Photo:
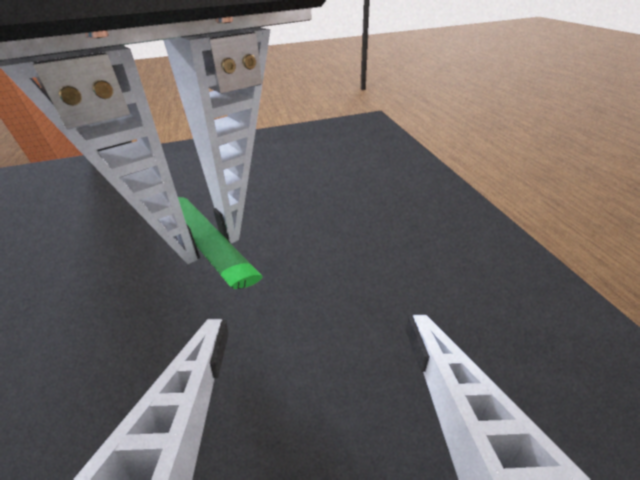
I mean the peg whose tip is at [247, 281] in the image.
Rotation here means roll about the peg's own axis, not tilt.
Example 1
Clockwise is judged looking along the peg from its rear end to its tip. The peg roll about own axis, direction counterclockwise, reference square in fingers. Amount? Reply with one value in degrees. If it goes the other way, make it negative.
16
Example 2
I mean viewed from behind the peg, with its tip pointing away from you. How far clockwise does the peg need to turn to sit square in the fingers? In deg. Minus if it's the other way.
16
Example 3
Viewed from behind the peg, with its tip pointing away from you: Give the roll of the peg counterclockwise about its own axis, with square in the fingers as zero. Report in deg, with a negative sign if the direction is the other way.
16
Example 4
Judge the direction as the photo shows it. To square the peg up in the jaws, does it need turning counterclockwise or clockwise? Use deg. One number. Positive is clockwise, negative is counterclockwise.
-16
